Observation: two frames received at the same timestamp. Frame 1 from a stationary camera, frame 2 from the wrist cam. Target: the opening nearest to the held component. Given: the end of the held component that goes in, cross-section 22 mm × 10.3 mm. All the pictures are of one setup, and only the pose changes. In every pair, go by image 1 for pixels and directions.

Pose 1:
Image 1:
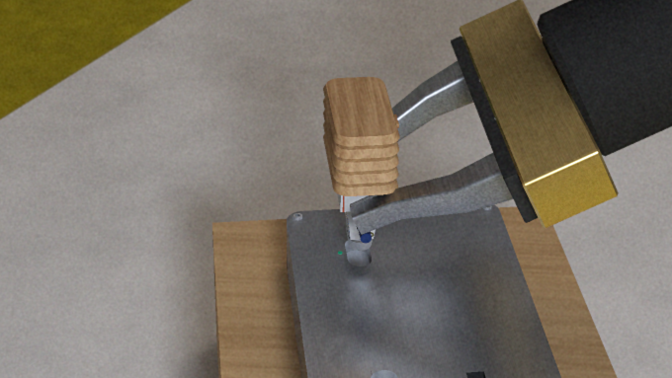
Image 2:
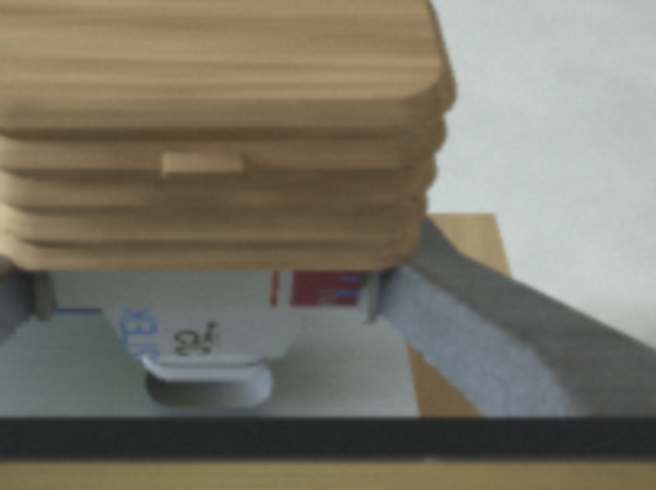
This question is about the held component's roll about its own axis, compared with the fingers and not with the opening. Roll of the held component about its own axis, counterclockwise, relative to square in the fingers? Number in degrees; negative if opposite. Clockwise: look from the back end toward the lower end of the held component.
0
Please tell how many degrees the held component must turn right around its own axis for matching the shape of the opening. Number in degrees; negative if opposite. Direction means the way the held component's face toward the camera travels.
0
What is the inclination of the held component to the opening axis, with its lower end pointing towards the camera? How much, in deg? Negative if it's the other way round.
0
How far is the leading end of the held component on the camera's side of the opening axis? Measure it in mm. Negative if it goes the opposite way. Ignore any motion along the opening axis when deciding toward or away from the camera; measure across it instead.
+0.1
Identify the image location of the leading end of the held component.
(358, 237)
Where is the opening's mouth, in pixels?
(358, 251)

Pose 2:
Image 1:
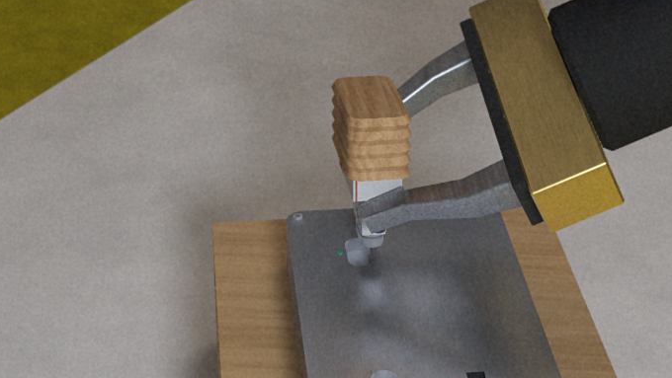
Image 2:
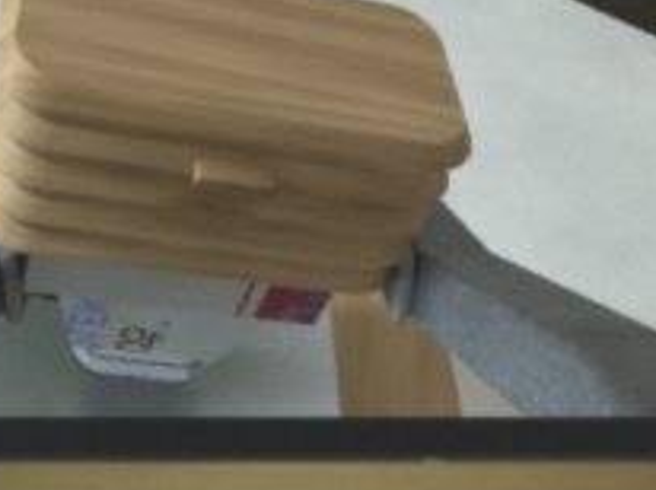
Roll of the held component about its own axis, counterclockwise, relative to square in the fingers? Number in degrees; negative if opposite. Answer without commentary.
+2
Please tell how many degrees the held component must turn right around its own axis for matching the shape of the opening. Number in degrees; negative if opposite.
-2
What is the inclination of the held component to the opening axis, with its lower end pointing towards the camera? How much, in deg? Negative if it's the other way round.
+8
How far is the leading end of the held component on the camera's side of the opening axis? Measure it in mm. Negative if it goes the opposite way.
-0.3
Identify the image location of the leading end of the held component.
(369, 237)
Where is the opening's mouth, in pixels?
(358, 251)
